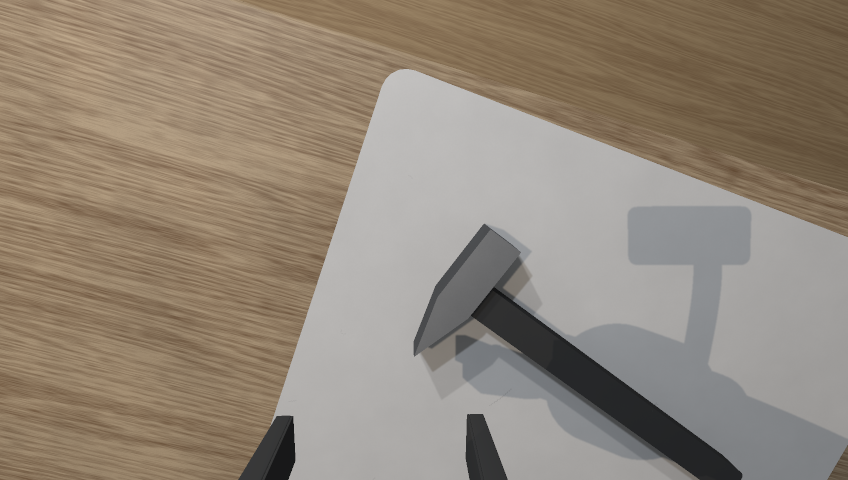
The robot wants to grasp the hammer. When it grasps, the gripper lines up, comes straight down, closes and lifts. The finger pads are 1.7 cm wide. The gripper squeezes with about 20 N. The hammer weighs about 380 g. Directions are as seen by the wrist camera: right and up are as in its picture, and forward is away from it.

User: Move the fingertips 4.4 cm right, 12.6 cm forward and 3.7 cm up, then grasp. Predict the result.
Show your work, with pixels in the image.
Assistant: Open fingertips: (422, 290) and (516, 290)
Their height above the table: 1.4 cm
Way in: clear.
The fingers overlap it by 0.9 cm from their tips.
Width at the pads: 4.9 cm
Once gripped, the pads press on it about 30° from head-on.
Weight: about 380 g
Center of mass: (486, 299), 1.4 cm horizontally from the middle of where it's gripped
The pads can hold that.
Answer: It's held firmly, and lifts cleanly.

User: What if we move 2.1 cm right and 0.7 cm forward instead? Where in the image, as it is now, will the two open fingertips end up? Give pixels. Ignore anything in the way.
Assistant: (358, 429) and (521, 427)

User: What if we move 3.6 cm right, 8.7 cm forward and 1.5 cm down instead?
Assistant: (407, 394) and (516, 393)

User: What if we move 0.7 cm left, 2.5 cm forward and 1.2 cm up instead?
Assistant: (295, 381) and (442, 380)

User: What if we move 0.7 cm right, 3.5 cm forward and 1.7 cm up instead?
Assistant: (335, 361) and (475, 360)

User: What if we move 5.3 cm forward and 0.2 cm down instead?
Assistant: (327, 392) and (455, 391)

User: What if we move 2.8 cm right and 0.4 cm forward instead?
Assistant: (375, 433) and (542, 431)

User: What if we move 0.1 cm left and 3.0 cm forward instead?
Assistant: (312, 406) and (456, 404)
